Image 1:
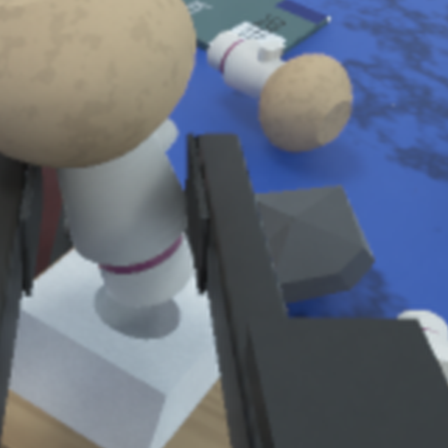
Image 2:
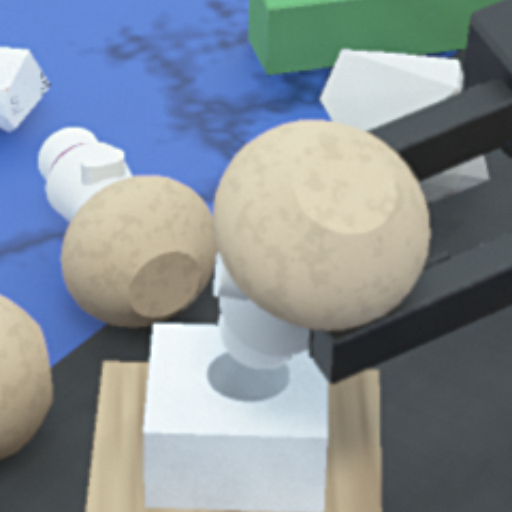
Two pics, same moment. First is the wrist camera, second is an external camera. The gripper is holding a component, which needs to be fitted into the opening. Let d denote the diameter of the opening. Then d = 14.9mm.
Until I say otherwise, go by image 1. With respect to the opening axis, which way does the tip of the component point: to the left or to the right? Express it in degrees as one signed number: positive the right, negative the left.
28
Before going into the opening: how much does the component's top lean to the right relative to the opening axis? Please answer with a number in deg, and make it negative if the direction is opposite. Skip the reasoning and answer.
-28
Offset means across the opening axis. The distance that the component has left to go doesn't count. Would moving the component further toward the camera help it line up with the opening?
No
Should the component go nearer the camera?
No
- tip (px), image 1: (150, 277)
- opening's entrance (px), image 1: (137, 308)
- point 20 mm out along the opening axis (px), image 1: (164, 211)
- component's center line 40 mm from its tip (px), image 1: (73, 63)
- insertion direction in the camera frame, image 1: [-0.21, 0.83, 0.52]
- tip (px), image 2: (258, 332)
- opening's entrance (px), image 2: (248, 374)
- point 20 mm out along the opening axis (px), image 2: (250, 284)
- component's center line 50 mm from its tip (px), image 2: (338, 196)
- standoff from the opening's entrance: 8.4 mm
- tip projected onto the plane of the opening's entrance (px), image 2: (257, 370)
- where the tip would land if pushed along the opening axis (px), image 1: (139, 316)
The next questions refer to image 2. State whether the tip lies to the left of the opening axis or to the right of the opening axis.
right
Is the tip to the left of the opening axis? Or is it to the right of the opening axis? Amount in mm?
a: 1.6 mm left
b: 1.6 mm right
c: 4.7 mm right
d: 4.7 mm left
b
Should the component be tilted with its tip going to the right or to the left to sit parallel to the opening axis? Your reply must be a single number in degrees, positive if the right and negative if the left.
14
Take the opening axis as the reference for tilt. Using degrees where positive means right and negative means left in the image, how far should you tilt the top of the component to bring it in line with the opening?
-14°
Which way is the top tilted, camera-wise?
Toward the camera.
